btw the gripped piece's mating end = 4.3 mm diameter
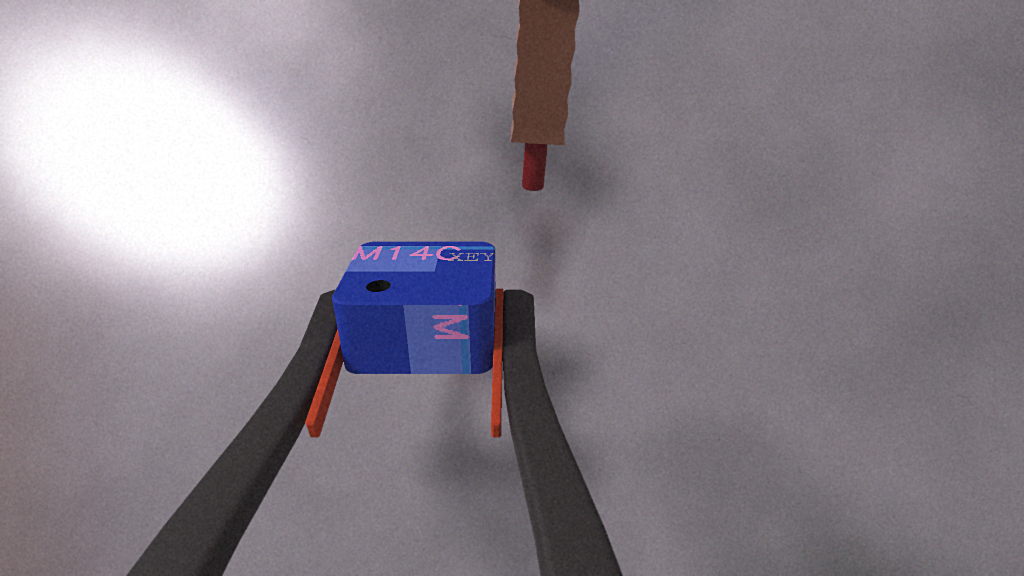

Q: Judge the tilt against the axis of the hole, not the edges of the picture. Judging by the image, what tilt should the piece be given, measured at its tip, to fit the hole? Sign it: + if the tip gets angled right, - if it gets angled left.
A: 3°
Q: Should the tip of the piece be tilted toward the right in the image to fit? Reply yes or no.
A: yes
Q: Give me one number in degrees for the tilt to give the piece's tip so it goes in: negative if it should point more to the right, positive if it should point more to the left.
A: -3°
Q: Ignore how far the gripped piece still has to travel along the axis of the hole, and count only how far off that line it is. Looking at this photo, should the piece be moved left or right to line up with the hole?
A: It should be moved left.
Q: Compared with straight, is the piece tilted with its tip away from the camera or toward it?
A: It's tilted with its tip away from the camera.
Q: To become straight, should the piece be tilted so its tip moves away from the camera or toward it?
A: It should be tilted so its tip moves toward the camera.
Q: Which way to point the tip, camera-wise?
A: Toward the camera.
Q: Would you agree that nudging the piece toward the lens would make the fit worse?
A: No
